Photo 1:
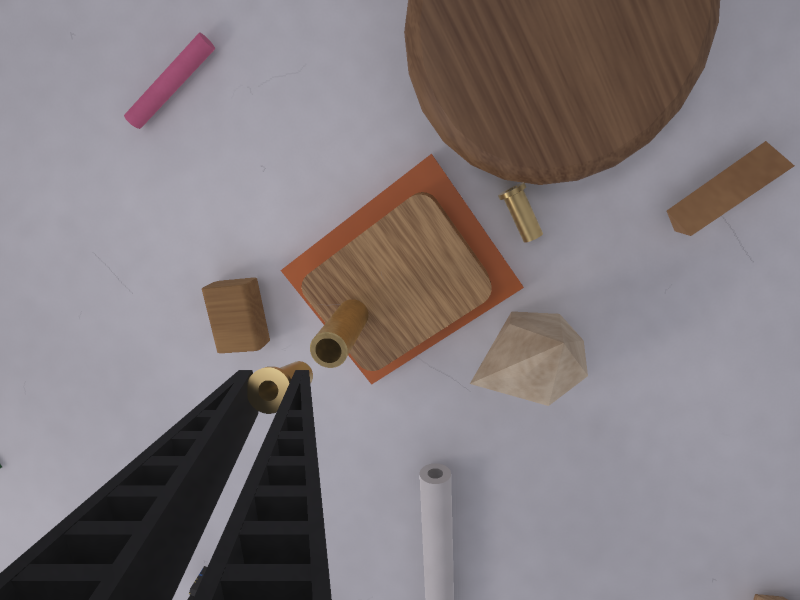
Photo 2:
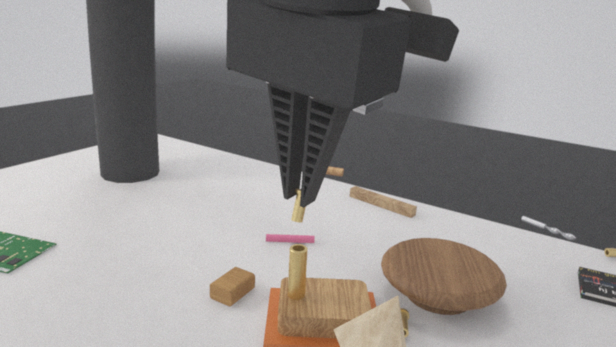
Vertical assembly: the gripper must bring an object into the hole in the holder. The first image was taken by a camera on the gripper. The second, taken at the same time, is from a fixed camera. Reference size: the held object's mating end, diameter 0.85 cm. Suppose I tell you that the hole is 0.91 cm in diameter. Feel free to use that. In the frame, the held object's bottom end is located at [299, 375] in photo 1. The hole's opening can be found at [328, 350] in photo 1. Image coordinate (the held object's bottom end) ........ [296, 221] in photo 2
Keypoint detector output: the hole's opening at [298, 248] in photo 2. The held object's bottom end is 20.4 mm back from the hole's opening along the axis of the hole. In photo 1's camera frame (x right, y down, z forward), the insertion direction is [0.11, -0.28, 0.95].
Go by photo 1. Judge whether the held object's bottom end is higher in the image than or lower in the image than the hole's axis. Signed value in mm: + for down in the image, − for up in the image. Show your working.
Tip at [299, 375], hole at [328, 350]
Gap along the axis ≈ 20.4 mm
Pushed straight in, it lands at [318, 348]
Its miss has a component of 1.4 px up in the image
Scale that way ≈ 2.72 px/mm
Offset = 1.4 / 2.72 = 0.5 mm
Answer: -0.5

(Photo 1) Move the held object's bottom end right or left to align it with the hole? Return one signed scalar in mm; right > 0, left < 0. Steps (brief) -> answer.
Tip at [299, 375], hole at [328, 350]
Gap along the axis ≈ 20.4 mm
Pushed straight in, it lands at [318, 348]
Its miss has a component of 9.4 px left
Scale that way ≈ 2.86 px/mm
Offset = 9.4 / 2.86 = 3.3 mm
Answer: 3.3

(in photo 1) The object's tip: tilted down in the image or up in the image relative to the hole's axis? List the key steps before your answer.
Tip at [299, 375]
20 mm back along its center line: [272, 388]
If it were straight, that would be at [273, 410]
The difference has a component of 20.1 px up in the image
At about 3.53 px/mm, that's 20.1 / 3.53 = 5.7 mm
Its tail end leans asin(5.7 / 20) = 17° that way, so its tip points down in the image
Answer: Down
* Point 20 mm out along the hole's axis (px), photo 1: [310, 377]
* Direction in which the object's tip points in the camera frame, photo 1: [0.12, 0.00, 0.99]
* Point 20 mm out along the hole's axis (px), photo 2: [299, 223]
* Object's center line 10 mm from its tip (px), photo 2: [299, 207]
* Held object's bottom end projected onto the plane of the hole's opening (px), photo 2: [295, 246]

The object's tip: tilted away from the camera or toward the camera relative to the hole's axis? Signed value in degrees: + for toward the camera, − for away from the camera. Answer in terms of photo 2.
14

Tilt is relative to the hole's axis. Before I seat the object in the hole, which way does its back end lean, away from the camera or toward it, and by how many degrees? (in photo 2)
Away from the camera, by 14 degrees.

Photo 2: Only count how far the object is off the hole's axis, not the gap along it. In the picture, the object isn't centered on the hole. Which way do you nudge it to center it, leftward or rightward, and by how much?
Rightward, 2.3 mm

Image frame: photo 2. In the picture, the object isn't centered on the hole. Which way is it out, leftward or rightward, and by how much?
Leftward, 2.3 mm

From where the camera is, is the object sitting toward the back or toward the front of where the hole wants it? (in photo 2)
back

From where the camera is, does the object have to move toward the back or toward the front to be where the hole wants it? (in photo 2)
front
